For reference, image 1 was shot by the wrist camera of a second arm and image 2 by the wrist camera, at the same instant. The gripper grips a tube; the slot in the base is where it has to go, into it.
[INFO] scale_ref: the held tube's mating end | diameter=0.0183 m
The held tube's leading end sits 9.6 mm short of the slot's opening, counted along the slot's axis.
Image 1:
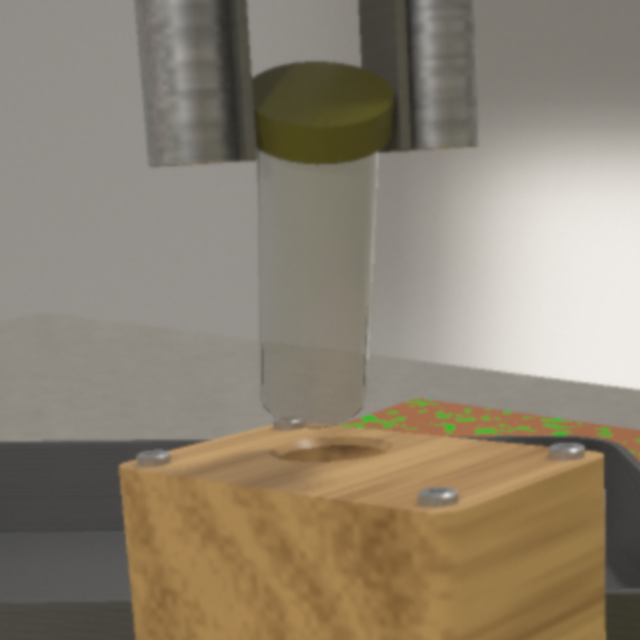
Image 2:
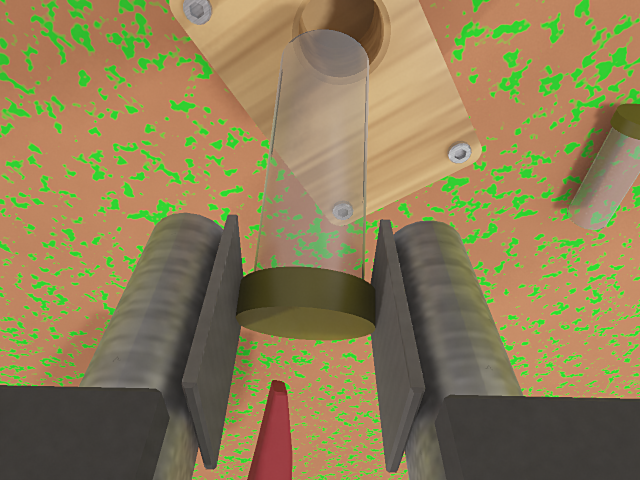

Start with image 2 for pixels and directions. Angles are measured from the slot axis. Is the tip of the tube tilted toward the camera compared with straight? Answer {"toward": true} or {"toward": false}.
{"toward": true}
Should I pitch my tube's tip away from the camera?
Yes.
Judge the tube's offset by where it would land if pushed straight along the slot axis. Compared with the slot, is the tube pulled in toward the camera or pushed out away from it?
Pushed out
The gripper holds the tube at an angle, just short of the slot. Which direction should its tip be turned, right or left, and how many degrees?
Left, 6 degrees
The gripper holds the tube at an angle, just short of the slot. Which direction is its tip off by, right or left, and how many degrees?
Right, 6 degrees
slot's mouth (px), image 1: (331, 448)
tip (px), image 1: (312, 399)
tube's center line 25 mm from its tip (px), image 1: (315, 272)
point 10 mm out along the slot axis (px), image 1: (328, 392)
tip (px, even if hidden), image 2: (325, 62)
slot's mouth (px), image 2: (341, 35)
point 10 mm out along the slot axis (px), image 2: (343, 49)
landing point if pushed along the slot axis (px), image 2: (324, 49)
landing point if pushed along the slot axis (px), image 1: (316, 454)
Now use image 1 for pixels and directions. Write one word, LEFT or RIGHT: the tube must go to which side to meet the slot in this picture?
RIGHT
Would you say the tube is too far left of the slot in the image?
Yes
